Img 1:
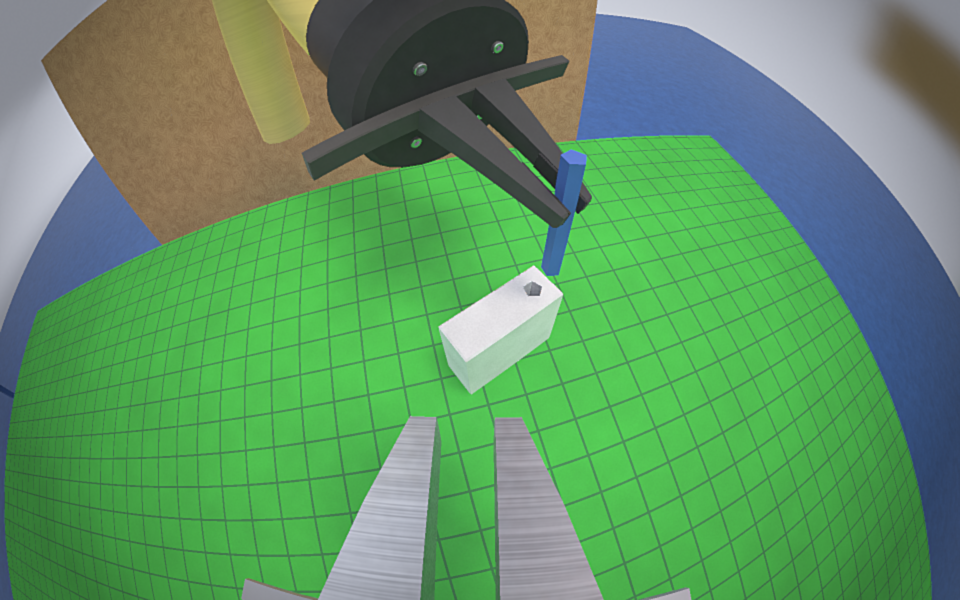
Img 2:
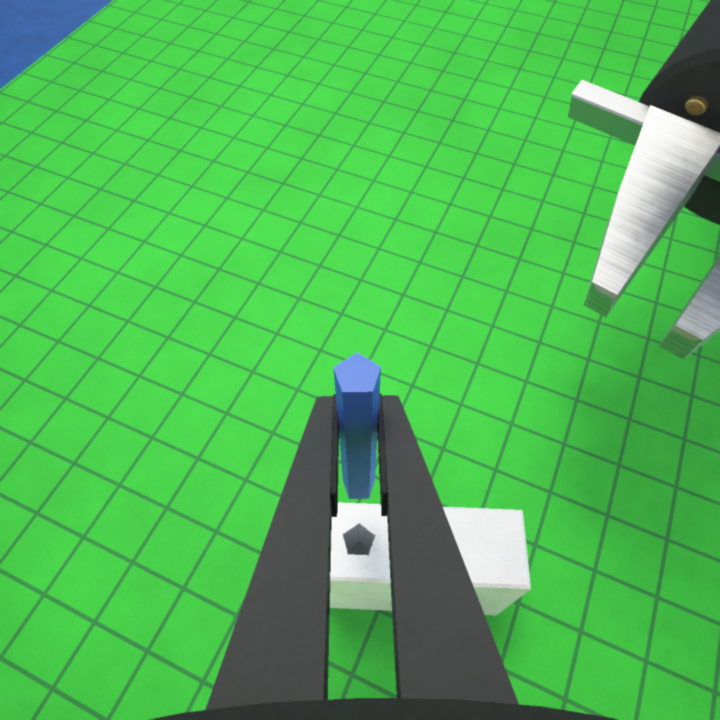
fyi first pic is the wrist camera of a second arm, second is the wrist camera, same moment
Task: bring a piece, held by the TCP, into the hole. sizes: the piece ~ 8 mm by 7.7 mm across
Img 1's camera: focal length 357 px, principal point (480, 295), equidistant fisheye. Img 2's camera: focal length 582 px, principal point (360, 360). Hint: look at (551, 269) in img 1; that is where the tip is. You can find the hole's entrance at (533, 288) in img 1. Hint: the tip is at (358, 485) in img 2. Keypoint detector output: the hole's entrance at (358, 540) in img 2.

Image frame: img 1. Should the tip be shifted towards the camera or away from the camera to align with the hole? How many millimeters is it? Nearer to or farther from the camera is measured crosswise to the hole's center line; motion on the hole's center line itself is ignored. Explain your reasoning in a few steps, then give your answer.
Img 1: tip at (551, 269), hole at (533, 288)
Img 2: tip at (358, 485), hole at (358, 540)
Let g be the gap along the axis, d the offset away from img 1's camera, and s the offset to the right in img 1
s ≈ 6.0 mm
In img 1 it looks 9.3 mm out along the axis: 0.57 g + 0.82 d - 0.03 s = 9.3
In img 2 it looks 13.0 mm out along the axis: 0.25 g - 0.55 d + 0.8 s = 13.0
Solving: g = 23.0 mm, d = -4.4 mm
Answer: 4.4 mm away
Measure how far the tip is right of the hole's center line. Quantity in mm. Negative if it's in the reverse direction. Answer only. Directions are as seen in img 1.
6.0
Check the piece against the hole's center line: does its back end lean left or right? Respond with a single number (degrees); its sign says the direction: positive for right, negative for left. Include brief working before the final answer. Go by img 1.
Tip at (551, 269)
50 mm back along its center line: (572, 170)
If it were straight, that would be at (572, 170)
The difference has a component of 0.0 px left
At about 3.3 px/mm, that's 0.0 / 3.3 = 0.0 mm
Its back end leans asin(0.0 / 50) = 0° that way
Answer: 0
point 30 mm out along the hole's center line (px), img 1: (540, 247)
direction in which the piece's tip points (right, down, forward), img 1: [0.02, 0.54, 0.84]
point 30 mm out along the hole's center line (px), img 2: (358, 506)
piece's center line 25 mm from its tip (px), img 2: (358, 445)
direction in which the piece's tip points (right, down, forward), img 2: [0.00, 0.52, 0.85]
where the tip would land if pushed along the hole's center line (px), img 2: (359, 513)
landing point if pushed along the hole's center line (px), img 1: (543, 299)
